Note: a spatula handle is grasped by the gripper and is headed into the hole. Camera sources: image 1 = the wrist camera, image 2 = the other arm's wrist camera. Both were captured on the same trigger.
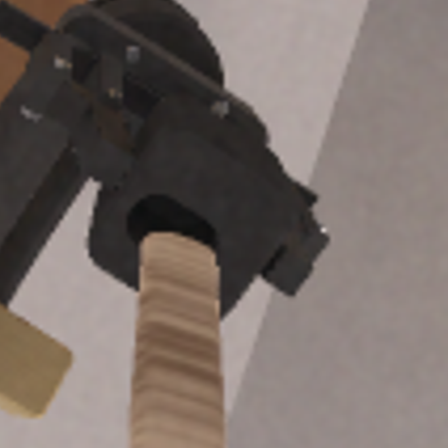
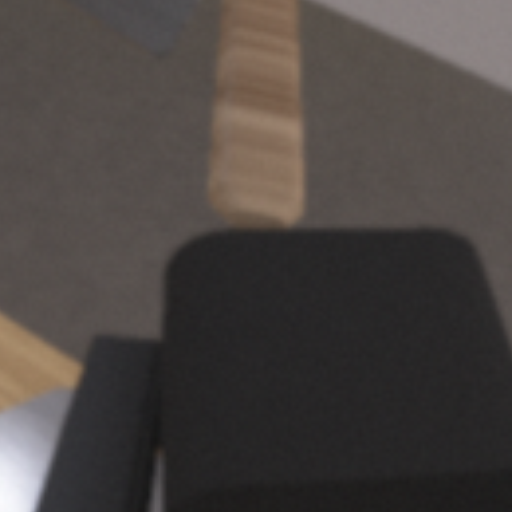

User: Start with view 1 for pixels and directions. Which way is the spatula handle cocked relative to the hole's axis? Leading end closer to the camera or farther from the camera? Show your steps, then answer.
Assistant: Leading end at (179, 245)
50 mm back along its center line: (178, 387)
If it were straight, that would be at (185, 348)
The difference has a component of 39.2 px farther from the camera
At about 5.8 px/mm, that's 39.2 / 5.8 = 6.8 mm
Its rear end leans asin(6.8 / 50) = 8° that way, so its leading end points closer to the camera
Final answer: closer
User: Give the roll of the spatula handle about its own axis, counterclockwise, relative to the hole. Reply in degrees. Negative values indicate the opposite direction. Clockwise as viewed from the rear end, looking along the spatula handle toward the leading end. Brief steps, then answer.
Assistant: Across its leading end, its midline runs from (158, 238) to (200, 252)
Matched to the hole, that would run from (160, 233) to (197, 256)
So it's rolled about 14° counterclockwise
Final answer: 14
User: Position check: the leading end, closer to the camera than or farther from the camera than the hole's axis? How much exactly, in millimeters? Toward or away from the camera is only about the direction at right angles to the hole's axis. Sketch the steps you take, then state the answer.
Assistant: View 1: leading end at (179, 245), hole at (172, 233)
View 2: leading end at (256, 222), hole at (292, 322)
Let g be the gap along the axis, d the offset away from view 1's camera, and s the offset to the right in view 1
s ≈ 1.3 mm
In view 1 it looks 2.3 mm out along the axis: 0.31 g + 0.95 d - 0.01 s = 2.3
In view 2 it looks 15.7 mm out along the axis: 0.72 g + 0.49 d - 0.49 s = 15.7
Solving: g = 27.0 mm, d = -6.4 mm
Final answer: closer, 6.4 mm
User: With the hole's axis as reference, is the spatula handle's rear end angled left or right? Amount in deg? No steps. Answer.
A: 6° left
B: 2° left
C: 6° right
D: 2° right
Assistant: B
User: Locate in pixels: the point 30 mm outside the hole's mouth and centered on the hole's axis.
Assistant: (174, 280)
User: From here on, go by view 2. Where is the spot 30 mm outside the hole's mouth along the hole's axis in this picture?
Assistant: (275, 179)
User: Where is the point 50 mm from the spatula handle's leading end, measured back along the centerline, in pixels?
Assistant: (259, 29)
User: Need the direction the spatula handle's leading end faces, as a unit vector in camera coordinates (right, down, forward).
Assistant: [0.06, 0.68, -0.73]
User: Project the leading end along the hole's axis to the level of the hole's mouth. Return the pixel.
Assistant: (268, 354)
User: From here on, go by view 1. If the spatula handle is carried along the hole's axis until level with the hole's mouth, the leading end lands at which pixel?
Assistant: (177, 206)
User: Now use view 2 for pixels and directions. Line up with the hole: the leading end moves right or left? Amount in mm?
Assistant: right, 3.5 mm
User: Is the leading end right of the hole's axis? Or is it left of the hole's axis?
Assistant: left
